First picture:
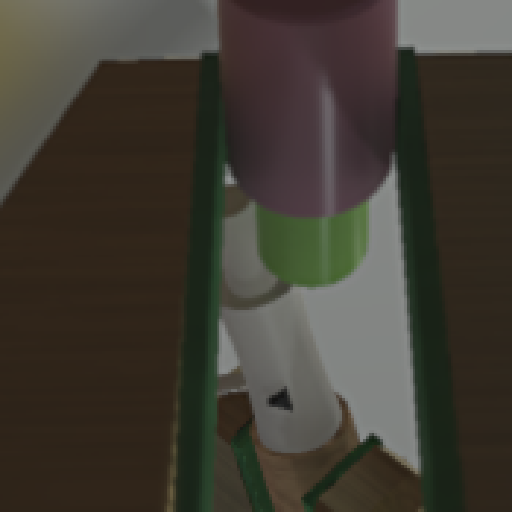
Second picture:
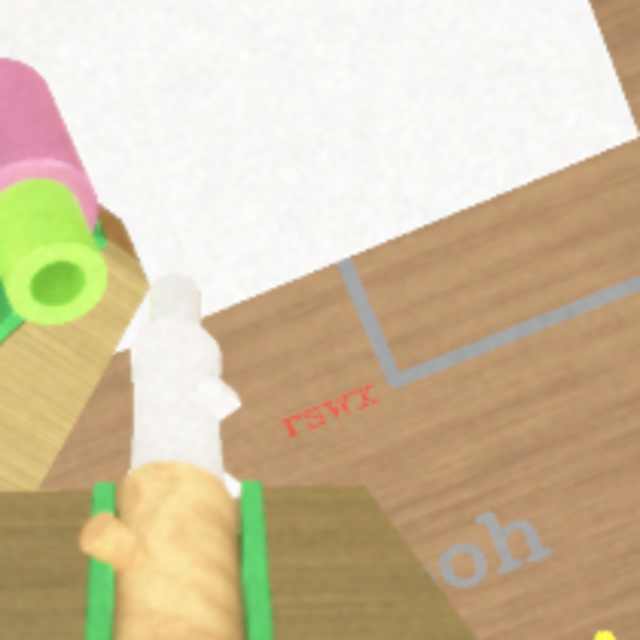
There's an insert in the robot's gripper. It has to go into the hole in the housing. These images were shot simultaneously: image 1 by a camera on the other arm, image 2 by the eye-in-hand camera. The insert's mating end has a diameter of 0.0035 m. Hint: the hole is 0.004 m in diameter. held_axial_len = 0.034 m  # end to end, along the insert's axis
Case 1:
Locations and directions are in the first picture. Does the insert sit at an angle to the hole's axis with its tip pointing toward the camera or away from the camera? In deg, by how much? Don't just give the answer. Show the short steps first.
Tip at (227, 200)
20 mm back along its center line: (297, 412)
If it were straight, that would be at (240, 376)
The difference has a component of 45.8 px toward the camera
At about 12.2 px/mm, that's 45.8 / 12.2 = 3.8 mm
Its tail end leans asin(3.8 / 20) = 11° that way, so its tip points away from the camera
Final answer: Away, 11 degrees

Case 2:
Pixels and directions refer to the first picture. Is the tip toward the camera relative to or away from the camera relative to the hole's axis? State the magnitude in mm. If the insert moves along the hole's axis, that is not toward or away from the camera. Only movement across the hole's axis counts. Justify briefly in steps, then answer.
The first picture: tip at (227, 200), hole at (312, 240)
The second picture: tip at (175, 292), hole at (57, 284)
Let g be the gap along the axis, d the offset away from the first picture's camera, and s the offset to the right in the first picture
s ≈ -5.4 mm
In the first picture it looks -2.7 mm out along the axis: 0.62 g - 0.79 d - 0.03 s = -2.7
In the second picture it looks 7.4 mm across the axis (right is positive): 0.9 d - 0.44 s = 7.4
Solving: g = 2.5 mm, d = 5.6 mm
Final answer: Away, 5.6 mm

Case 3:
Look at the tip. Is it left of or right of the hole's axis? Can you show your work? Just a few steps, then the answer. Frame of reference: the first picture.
Tip at (227, 200), hole at (312, 240)
Gap along the axis ≈ 2.5 mm
Pushed straight in, it lands at (226, 175)
Its miss has a component of 83.0 px left
Scale that way ≈ 15.43 px/mm
Offset = 83.0 / 15.43 = 5.4 mm
Final answer: Left

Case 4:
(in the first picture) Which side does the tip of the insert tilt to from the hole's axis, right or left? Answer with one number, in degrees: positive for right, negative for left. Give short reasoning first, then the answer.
Tip at (227, 200)
20 mm back along its center line: (297, 412)
If it were straight, that would be at (240, 376)
The difference has a component of 55.4 px right
At about 13.54 px/mm, that's 55.4 / 13.54 = 4.1 mm
Its tail end leans asin(4.1 / 20) = 12° that way, so its tip points left
Final answer: -12

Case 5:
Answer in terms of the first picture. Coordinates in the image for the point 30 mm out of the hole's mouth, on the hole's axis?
(317, 497)

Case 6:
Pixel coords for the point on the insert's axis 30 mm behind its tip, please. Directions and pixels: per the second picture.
(179, 621)

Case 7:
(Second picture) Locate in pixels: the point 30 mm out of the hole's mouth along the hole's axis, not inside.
(180, 607)

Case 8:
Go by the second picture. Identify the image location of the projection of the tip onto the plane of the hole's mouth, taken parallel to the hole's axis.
(165, 271)

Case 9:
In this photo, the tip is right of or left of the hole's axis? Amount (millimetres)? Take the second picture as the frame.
Right, 7.3 mm
